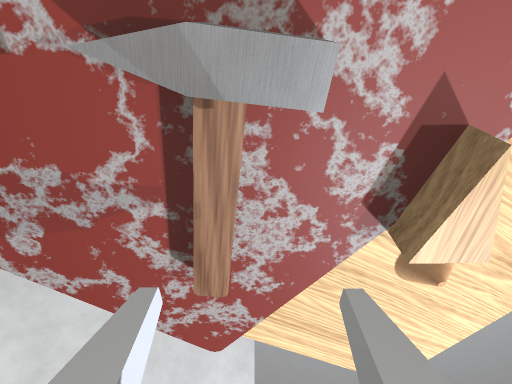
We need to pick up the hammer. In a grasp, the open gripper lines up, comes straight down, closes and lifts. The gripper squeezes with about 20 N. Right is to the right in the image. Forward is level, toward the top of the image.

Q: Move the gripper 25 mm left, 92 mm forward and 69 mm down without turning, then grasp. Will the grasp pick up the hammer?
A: No
